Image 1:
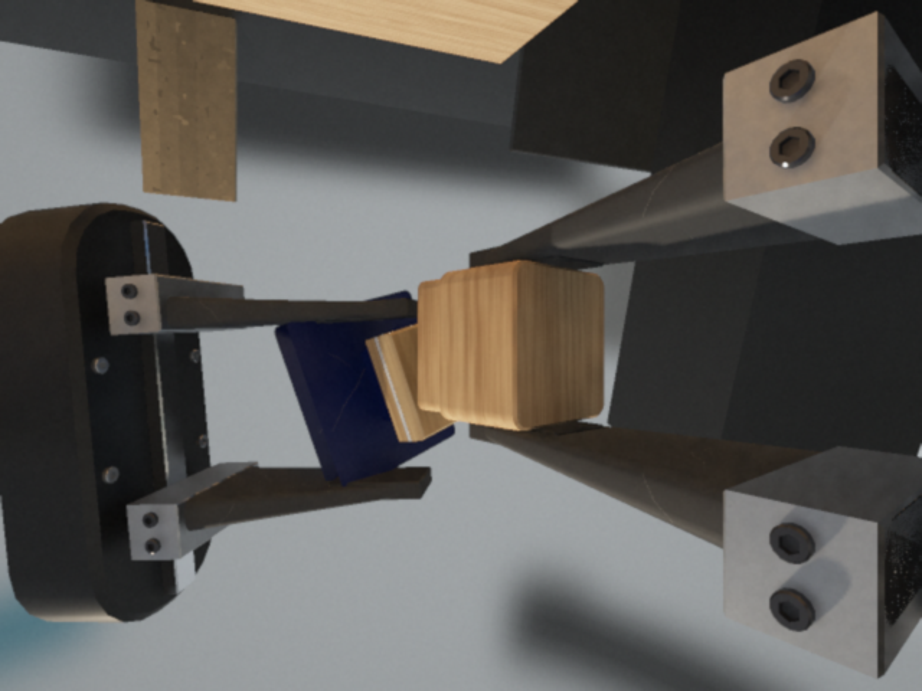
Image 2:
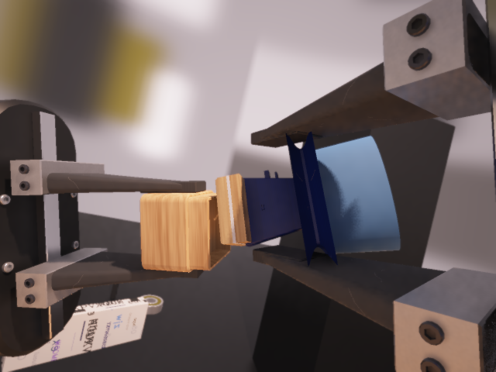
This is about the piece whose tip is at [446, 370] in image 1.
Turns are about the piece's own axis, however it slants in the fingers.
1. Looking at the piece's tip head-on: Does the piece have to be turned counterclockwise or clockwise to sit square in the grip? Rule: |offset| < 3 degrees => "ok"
Clockwise

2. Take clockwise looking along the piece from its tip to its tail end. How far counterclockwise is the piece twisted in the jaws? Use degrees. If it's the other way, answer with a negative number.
12

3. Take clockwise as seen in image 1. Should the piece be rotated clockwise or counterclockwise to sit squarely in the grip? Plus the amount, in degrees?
12 degrees clockwise

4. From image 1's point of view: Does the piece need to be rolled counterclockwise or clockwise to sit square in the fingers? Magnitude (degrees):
12 degrees clockwise
